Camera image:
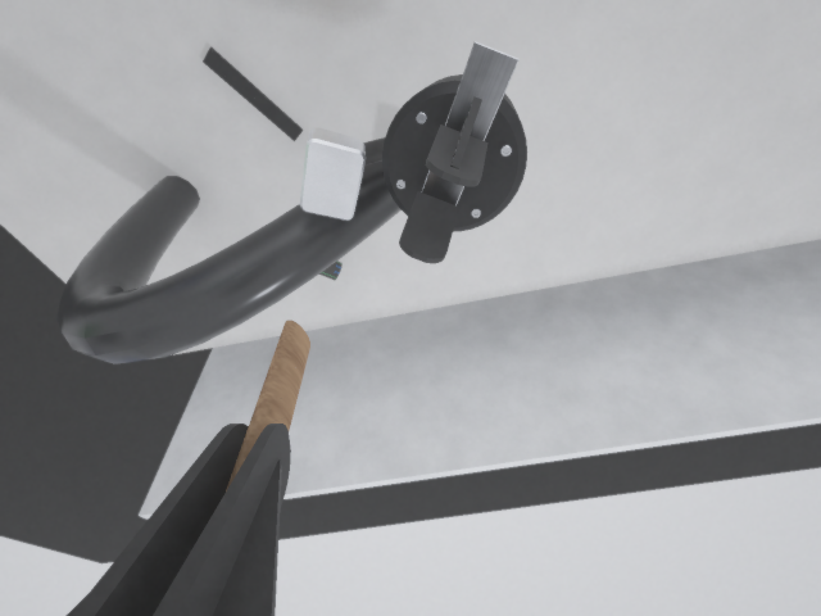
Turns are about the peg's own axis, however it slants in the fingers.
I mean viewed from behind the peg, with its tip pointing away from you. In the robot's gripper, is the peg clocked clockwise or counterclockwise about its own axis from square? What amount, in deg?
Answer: 12° counterclockwise
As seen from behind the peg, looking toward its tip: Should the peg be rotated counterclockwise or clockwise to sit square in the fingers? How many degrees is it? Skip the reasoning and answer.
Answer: 12° clockwise
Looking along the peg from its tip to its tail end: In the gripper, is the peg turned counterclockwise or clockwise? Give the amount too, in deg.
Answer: 12° clockwise
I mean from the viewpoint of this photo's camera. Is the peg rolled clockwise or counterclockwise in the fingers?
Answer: counterclockwise
